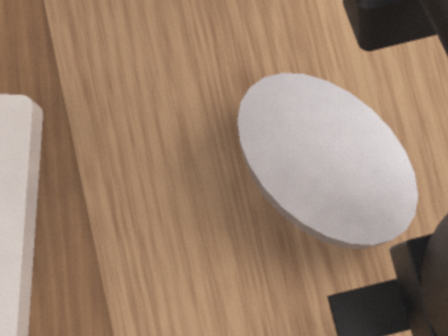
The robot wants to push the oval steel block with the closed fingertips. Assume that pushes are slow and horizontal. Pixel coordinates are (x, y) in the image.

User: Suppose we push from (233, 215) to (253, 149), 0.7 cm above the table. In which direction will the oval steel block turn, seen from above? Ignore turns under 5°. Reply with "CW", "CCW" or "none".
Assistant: CW
